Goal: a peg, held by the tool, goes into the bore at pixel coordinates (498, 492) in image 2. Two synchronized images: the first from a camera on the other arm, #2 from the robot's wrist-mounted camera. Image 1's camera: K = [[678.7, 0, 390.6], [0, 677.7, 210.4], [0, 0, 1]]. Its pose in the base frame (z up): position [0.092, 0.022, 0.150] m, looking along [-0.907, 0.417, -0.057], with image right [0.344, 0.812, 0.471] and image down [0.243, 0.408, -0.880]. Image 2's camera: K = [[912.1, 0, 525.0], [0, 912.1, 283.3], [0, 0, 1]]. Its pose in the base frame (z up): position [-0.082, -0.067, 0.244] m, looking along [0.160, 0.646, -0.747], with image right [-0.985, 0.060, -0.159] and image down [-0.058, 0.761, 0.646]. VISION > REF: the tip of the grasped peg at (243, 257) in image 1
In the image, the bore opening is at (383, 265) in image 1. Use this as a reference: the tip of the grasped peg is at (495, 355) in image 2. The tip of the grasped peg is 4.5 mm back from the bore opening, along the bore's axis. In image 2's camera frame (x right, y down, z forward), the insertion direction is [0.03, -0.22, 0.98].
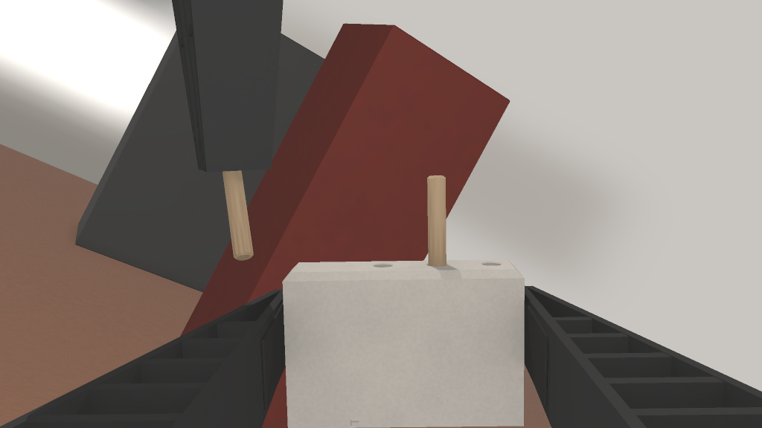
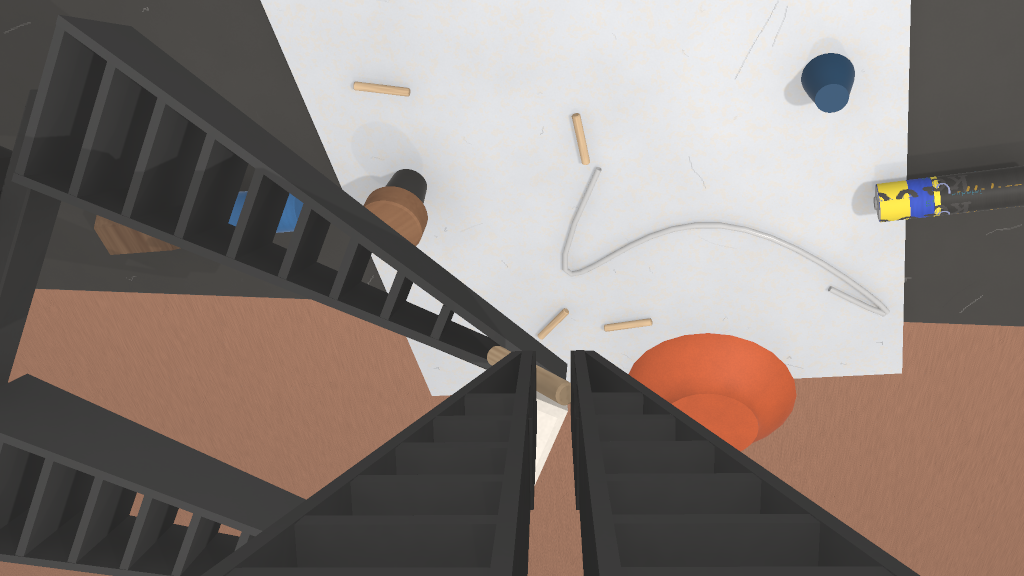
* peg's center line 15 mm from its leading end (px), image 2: (532, 375)
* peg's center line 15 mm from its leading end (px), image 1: (235, 194)
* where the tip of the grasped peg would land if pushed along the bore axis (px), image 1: (244, 278)
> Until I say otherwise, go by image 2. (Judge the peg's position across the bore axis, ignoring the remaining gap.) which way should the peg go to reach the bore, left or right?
right
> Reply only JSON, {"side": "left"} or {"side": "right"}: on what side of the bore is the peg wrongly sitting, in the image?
{"side": "left"}
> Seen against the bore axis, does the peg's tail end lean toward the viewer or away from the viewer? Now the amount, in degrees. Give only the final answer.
6° toward
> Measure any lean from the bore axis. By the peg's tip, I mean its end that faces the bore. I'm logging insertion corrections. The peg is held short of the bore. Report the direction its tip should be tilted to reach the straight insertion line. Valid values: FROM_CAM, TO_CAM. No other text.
TO_CAM
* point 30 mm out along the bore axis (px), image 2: (489, 566)
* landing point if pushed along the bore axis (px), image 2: (496, 348)
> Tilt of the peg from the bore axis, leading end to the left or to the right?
left
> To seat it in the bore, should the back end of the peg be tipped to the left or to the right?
left
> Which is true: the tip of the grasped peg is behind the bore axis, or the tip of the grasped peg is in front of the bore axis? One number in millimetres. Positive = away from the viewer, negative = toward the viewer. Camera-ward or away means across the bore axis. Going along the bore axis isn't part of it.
-31.4
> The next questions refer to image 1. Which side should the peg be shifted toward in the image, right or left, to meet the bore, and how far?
Right, 30.7 mm
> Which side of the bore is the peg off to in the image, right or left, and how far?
Left, 30.7 mm
